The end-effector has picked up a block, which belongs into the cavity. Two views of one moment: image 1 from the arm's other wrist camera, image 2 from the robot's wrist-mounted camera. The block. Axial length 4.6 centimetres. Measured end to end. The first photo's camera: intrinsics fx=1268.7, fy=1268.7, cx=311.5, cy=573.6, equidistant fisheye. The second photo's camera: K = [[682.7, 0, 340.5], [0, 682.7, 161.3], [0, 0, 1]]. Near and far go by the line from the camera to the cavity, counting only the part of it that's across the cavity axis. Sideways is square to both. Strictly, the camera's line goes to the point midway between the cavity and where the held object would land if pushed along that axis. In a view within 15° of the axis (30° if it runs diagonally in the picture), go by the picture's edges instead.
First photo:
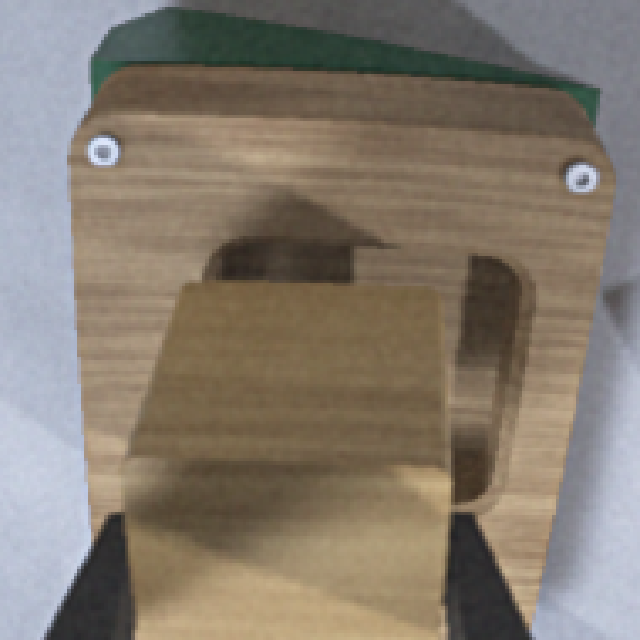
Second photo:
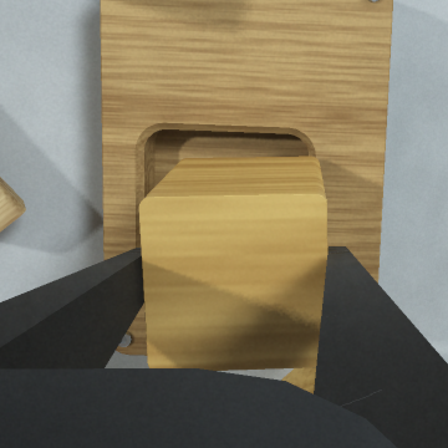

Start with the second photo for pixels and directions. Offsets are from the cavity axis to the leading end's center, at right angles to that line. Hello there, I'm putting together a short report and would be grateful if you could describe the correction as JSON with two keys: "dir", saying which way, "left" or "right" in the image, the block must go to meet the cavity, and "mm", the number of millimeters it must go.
{"dir": "left", "mm": 8}
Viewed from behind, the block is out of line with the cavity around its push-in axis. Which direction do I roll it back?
Clockwise
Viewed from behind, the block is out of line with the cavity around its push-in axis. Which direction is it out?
Counterclockwise
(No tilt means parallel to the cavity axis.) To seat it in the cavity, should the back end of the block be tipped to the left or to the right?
left
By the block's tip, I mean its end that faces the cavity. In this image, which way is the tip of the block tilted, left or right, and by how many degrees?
Left, 2 degrees
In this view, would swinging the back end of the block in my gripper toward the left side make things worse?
No
